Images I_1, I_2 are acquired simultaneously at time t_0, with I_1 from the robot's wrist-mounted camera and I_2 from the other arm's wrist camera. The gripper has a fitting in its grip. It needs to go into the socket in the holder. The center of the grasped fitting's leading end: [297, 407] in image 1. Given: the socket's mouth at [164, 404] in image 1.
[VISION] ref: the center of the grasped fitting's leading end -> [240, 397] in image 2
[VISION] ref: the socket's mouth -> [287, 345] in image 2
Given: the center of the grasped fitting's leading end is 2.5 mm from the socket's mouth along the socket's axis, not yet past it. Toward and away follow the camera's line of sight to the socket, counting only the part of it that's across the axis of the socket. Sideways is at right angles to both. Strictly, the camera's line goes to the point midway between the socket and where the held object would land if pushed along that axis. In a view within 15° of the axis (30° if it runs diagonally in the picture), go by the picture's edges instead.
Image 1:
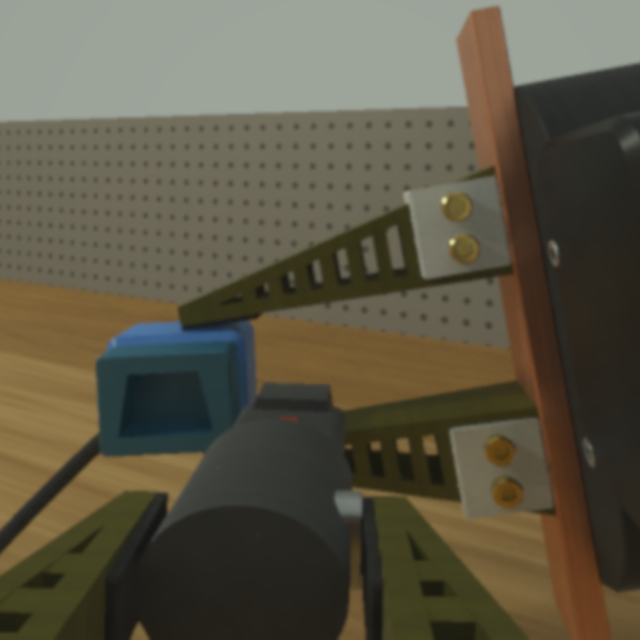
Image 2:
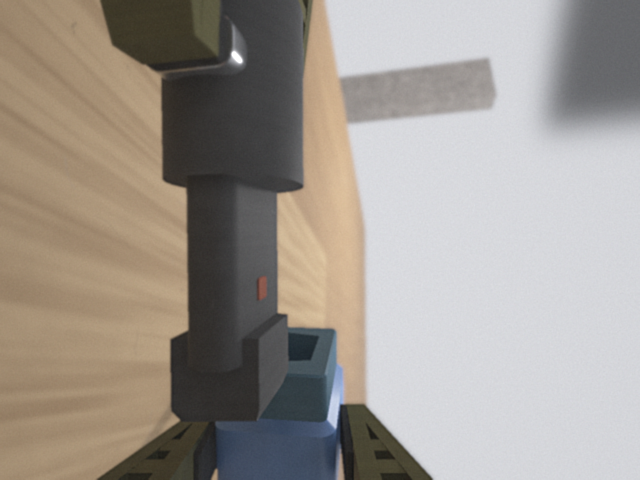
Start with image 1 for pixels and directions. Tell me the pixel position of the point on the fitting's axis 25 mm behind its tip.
[278, 470]
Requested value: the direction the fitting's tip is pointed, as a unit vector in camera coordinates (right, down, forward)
[0.04, -0.01, 1.00]
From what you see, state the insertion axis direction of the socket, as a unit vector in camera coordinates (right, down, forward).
[0.00, -0.01, 1.00]
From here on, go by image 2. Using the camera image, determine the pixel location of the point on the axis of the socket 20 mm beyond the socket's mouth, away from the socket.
[286, 251]
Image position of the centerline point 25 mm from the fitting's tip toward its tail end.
[239, 213]
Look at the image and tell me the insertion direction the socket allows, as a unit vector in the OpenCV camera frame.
[0.01, 1.00, 0.07]
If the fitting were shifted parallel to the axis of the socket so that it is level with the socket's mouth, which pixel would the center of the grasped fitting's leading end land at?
[241, 414]
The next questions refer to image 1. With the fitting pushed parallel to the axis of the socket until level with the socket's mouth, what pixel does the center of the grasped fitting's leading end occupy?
[298, 403]
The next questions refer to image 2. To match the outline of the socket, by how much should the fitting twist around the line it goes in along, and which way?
Anticlockwise, 4°.
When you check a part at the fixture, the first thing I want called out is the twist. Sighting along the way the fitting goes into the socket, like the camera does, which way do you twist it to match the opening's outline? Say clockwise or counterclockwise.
counterclockwise
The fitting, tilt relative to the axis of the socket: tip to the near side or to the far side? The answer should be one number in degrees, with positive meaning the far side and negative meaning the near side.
-2
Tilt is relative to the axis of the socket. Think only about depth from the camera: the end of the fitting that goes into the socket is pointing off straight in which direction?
Toward the camera
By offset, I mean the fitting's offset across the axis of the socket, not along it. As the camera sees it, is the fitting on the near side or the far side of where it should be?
the near side
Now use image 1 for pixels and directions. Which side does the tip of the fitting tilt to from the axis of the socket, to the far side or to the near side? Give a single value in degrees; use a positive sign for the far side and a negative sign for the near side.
-1
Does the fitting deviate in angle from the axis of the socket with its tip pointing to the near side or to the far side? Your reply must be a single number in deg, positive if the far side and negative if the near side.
-1
